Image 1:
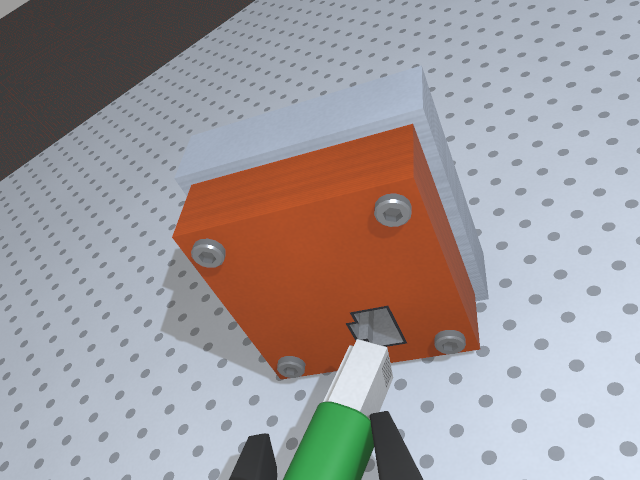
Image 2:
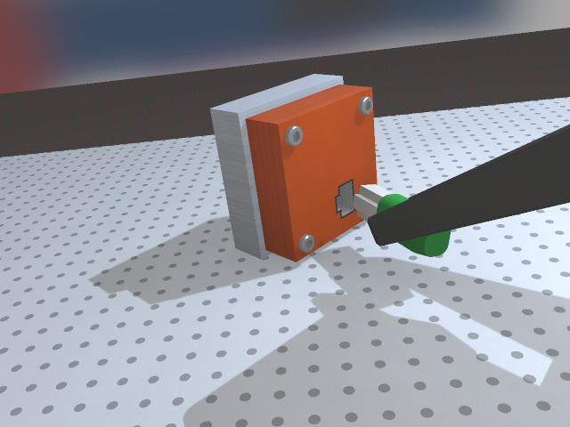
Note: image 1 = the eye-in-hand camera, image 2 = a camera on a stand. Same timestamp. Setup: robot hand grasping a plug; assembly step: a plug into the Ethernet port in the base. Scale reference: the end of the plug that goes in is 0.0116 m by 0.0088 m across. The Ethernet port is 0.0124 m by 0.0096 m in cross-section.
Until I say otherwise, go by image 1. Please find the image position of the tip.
(375, 357)
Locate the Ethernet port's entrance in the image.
(379, 328)
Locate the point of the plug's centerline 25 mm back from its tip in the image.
(327, 468)
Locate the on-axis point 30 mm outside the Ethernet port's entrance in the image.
(374, 456)
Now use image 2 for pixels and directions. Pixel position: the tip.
(365, 199)
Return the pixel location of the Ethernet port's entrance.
(346, 198)
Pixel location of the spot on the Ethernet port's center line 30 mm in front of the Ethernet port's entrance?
(414, 217)
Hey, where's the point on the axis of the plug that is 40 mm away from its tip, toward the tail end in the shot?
(436, 238)
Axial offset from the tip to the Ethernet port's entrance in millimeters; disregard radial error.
9 mm
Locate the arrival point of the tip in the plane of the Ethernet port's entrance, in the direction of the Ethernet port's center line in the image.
(346, 194)
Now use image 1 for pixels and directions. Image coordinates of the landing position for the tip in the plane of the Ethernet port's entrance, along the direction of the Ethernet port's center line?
(377, 323)
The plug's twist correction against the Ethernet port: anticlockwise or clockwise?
The twist correction is anticlockwise.
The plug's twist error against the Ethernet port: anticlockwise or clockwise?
The twist error is clockwise.
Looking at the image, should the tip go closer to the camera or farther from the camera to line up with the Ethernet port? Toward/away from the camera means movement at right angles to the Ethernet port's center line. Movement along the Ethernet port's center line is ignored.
Farther
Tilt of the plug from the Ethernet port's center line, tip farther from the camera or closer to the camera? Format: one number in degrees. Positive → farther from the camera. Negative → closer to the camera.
-6
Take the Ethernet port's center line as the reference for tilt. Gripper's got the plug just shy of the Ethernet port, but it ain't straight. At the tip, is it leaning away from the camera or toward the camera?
Toward
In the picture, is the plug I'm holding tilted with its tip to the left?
No
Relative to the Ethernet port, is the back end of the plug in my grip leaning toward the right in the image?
No
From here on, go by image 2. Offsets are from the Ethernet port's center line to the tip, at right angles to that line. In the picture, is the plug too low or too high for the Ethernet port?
It's too high in the picture.
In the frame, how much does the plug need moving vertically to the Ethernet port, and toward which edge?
2 mm, toward the bottom edge
